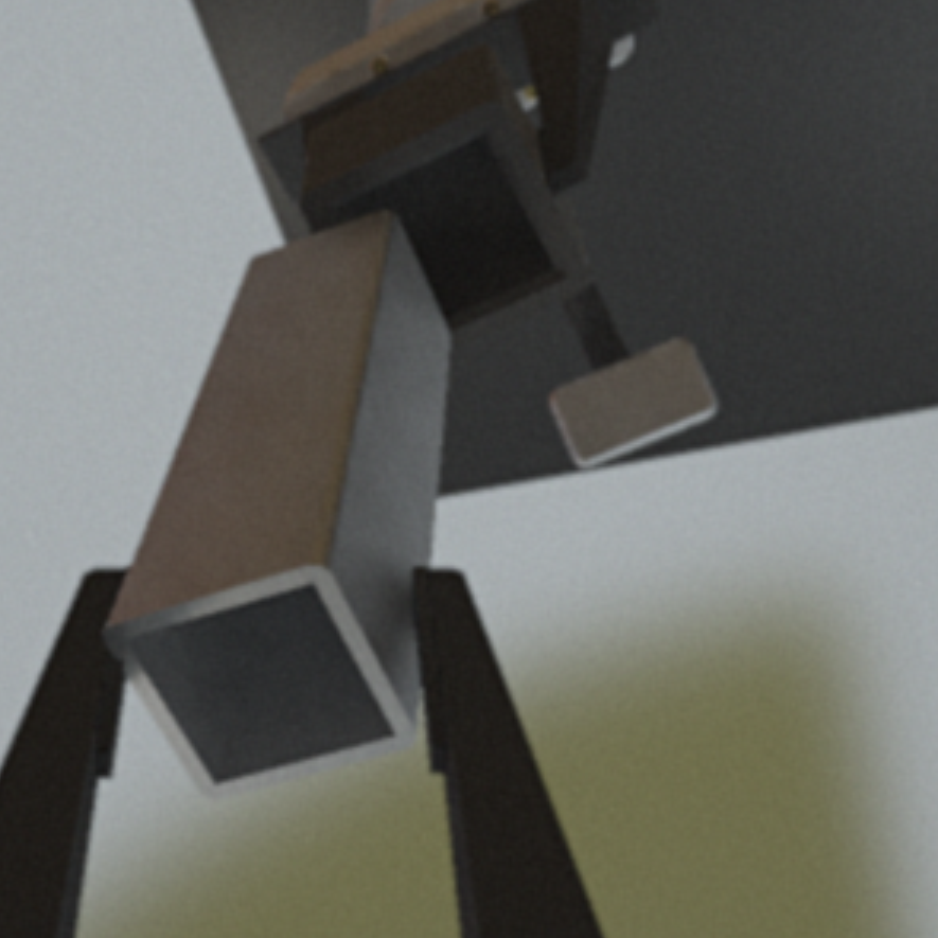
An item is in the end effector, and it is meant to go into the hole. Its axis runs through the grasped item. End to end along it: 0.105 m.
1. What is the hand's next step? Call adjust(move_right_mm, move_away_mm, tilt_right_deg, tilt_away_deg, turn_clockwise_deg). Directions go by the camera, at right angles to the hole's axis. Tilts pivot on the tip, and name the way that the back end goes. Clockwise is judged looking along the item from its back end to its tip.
adjust(18.3, -10.1, 4, 1, -5)
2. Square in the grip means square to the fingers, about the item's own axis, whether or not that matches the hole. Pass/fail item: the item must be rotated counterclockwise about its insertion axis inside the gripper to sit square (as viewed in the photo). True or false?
False
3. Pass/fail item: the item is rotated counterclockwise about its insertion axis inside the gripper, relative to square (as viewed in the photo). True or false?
True
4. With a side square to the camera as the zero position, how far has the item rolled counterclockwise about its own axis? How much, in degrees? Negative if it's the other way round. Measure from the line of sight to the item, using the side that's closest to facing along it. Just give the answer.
35
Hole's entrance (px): [447, 242]
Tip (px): [350, 301]
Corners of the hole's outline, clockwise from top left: [335, 211], [484, 137], [556, 272], [413, 339]
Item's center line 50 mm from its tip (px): [317, 445]
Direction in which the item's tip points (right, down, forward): [0.05, -0.46, 0.89]
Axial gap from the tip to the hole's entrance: 4.8 mm
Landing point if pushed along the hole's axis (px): [351, 290]
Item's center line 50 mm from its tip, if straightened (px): [340, 448]
